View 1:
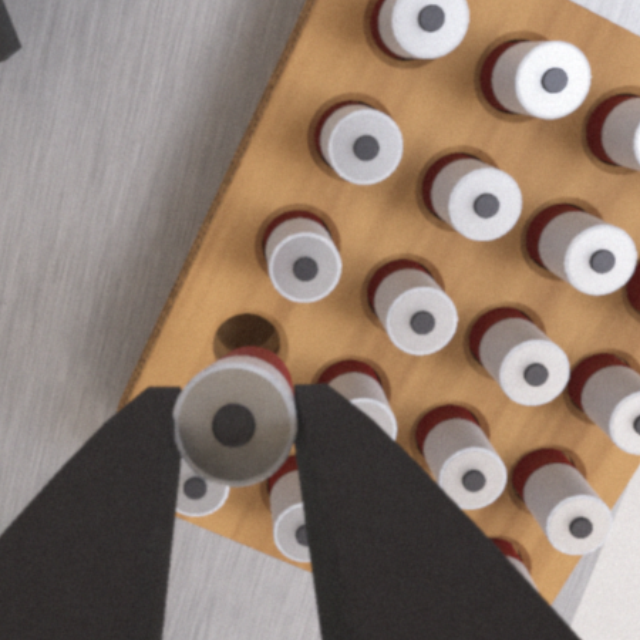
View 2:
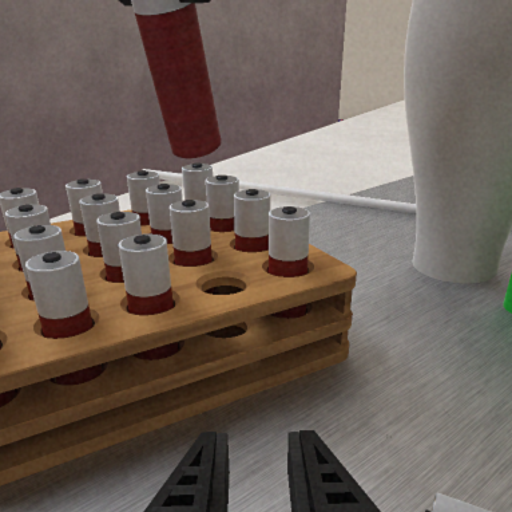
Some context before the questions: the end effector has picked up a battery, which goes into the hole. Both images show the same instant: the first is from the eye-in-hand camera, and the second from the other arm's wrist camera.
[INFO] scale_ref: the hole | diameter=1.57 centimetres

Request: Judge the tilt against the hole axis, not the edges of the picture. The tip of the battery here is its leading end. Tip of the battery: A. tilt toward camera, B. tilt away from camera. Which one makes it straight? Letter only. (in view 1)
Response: A

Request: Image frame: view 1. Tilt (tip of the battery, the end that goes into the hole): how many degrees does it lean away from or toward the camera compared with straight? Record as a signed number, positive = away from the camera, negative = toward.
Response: 17°

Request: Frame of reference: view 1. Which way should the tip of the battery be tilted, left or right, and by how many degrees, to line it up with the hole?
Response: Left, 3 degrees

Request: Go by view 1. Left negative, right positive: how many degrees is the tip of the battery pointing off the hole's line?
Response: 3°

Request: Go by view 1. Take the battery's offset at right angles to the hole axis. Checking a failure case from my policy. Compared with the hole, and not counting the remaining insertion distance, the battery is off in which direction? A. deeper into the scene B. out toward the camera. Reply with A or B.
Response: B

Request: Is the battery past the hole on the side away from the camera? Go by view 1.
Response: No
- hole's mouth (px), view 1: [246, 348]
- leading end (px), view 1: [251, 387]
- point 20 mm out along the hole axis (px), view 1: [248, 380]
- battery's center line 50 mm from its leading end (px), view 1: [234, 424]
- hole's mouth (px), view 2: [223, 282]
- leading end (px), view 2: [196, 146]
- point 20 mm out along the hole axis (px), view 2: [220, 226]
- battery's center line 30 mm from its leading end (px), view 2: [169, 28]
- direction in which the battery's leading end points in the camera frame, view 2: [0.14, 0.68, 0.72]
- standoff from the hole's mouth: 46.0 mm
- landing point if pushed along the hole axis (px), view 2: [206, 292]
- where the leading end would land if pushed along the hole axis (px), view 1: [246, 310]
